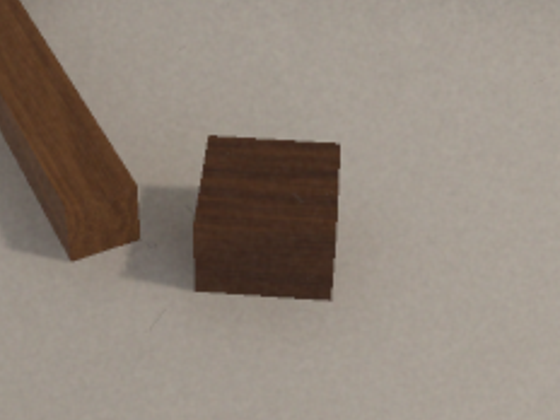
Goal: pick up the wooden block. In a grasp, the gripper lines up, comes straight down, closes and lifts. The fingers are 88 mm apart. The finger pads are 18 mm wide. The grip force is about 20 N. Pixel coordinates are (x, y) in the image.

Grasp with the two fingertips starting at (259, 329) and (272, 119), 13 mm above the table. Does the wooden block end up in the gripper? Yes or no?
Yes
